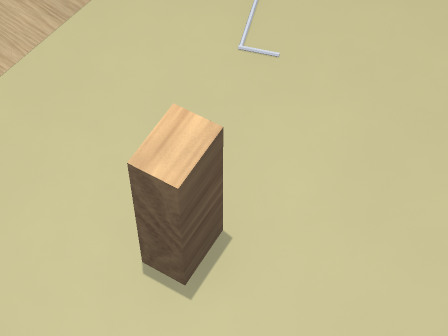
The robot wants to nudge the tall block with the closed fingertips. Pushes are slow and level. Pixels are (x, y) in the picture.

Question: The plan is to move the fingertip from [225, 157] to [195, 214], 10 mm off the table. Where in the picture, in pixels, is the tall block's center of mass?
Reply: [179, 199]

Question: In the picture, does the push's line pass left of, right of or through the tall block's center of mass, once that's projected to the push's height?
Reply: Through it

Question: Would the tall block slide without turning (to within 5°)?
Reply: Yes
